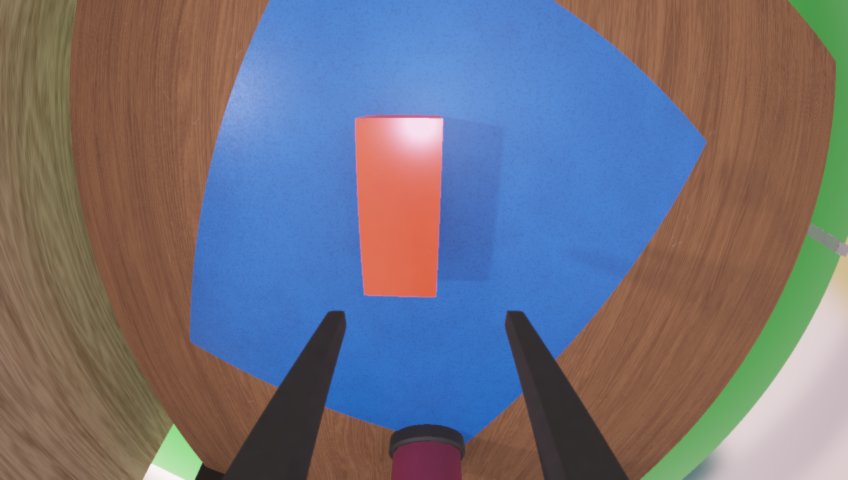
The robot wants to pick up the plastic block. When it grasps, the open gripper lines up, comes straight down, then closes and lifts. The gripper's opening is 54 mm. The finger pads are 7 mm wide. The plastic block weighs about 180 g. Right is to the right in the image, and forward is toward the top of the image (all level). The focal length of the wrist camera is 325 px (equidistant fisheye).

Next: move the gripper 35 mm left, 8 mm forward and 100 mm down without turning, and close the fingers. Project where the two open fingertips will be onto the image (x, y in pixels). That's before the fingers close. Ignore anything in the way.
[324, 204] and [412, 203]

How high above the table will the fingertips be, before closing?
24 mm

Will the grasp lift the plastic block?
No.

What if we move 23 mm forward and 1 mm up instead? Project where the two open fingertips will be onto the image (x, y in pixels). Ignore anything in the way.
[335, 259] and [515, 259]

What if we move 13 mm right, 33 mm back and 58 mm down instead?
[400, 302] and [499, 301]
